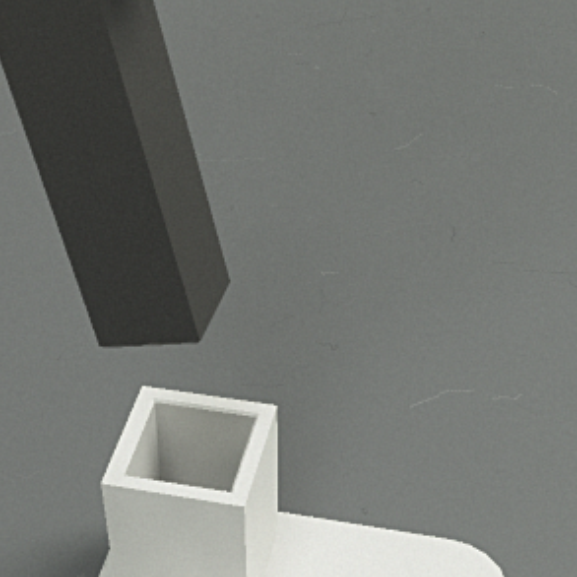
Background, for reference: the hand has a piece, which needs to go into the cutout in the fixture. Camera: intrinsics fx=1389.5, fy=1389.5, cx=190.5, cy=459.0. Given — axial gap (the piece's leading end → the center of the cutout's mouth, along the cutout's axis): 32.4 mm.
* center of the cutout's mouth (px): x=191, y=443
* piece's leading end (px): x=167, y=318
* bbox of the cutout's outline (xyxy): [123, 399, 256, 490]
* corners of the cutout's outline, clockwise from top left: x=154, y=399, x=256, y=414, x=230, y=490, x=123, y=473
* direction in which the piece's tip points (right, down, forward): [0.25, 0.78, 0.57]
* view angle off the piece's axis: 61°
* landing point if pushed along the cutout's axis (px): x=179, y=468
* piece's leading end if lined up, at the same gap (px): x=180, y=293

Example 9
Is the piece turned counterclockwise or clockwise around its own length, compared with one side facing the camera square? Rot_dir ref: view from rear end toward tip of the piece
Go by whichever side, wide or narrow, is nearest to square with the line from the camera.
clockwise

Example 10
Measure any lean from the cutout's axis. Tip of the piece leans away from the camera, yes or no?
No

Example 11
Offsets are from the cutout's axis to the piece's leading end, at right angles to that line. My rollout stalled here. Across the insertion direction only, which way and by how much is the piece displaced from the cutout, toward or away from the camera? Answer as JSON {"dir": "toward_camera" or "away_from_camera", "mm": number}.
{"dir": "toward_camera", "mm": 5.8}

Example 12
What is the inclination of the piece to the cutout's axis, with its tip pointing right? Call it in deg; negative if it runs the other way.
+11

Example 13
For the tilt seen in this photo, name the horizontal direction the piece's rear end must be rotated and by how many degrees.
Right, 11°
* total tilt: 15°
